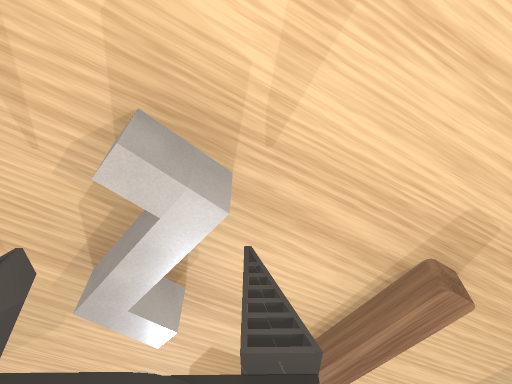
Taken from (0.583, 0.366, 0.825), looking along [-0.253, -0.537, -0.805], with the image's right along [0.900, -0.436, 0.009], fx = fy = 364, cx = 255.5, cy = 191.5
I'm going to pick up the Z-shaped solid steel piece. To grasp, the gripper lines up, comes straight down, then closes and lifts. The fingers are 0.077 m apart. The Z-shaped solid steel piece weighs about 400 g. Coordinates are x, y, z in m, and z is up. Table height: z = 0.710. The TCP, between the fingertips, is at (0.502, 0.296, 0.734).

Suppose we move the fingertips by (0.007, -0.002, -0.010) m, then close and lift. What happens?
It's held firmly, and lifts cleanly.
